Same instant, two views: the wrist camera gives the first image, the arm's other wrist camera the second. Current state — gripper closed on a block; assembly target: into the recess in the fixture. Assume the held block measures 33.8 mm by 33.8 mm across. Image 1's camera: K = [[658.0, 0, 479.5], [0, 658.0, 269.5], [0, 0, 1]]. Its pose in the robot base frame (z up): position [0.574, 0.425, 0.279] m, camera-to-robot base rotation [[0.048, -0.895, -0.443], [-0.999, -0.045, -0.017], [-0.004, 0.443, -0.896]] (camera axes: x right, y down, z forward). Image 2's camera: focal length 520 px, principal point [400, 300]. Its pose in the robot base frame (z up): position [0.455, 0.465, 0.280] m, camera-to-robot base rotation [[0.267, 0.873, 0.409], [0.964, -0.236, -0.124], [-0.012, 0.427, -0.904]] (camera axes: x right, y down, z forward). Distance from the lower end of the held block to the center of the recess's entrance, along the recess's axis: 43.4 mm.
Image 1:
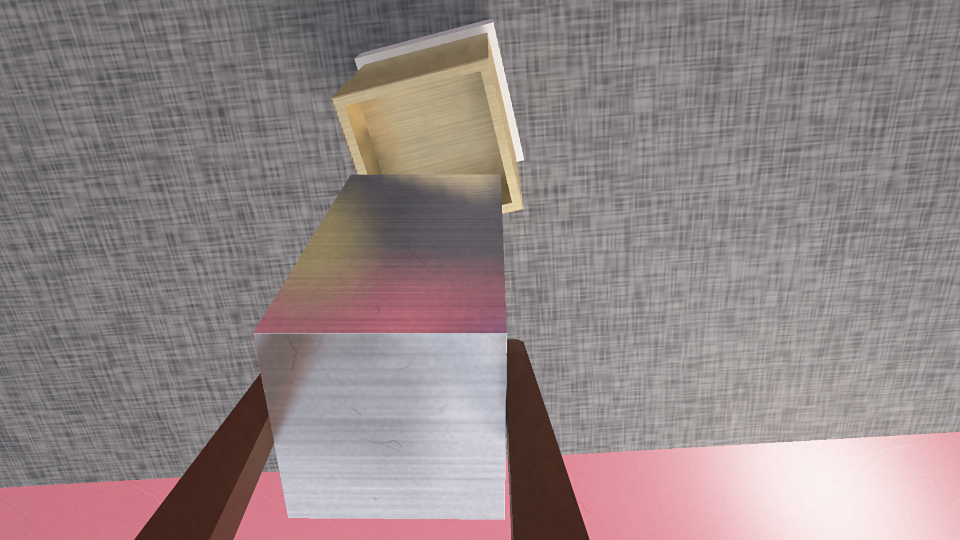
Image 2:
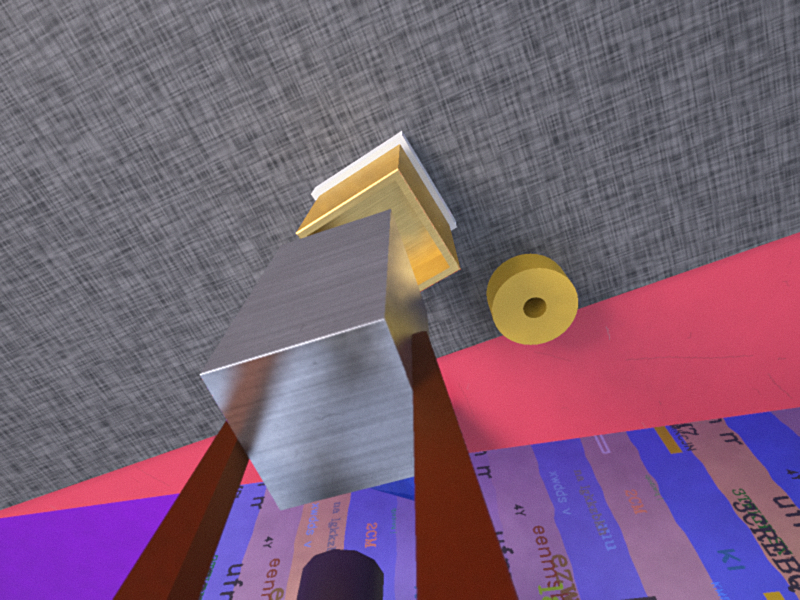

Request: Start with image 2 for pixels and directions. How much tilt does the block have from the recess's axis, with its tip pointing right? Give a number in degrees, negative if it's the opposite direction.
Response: -0.6

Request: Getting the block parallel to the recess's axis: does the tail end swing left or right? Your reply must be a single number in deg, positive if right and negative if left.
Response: -0.6

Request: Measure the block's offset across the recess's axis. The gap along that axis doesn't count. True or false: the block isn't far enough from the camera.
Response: True

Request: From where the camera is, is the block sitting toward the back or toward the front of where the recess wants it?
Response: front

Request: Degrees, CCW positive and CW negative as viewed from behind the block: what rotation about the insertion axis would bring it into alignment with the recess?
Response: 13.5°

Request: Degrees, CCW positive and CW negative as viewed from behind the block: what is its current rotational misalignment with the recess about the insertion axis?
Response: -13.5°
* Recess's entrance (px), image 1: [431, 155]
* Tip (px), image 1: [428, 243]
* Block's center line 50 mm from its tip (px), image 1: [403, 363]
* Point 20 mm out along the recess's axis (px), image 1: [425, 177]
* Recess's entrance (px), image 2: [379, 251]
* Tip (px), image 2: [355, 278]
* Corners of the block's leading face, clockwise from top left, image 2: [280, 245], [390, 208], [426, 310], [324, 341]
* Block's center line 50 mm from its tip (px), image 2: [337, 370]
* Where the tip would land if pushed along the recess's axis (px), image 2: [366, 233]
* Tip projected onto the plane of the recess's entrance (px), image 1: [439, 183]

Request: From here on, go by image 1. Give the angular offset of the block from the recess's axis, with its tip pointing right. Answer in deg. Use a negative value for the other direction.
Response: 0.7

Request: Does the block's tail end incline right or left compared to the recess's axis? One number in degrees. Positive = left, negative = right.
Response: 0.7
